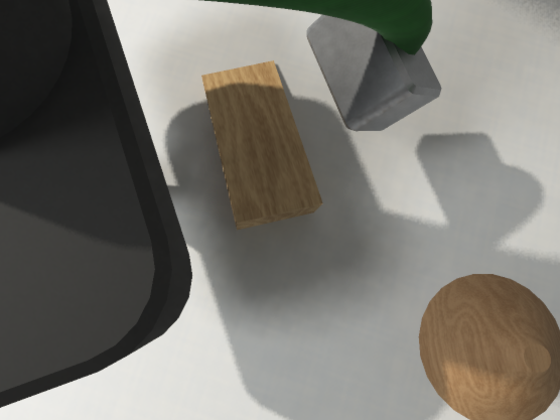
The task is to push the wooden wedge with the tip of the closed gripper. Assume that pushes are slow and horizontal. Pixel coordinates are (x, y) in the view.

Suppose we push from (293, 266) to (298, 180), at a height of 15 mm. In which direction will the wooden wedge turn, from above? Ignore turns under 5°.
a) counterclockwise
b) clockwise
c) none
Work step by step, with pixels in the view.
In the view, it goes mostly up.
The center of mass is at (261, 157). Projected to the push's height, it's at (262, 151).
The push's line passes right of the center of mass.
Pushing up, right of the center of mass, turns it counterclockwise.
Answer: a
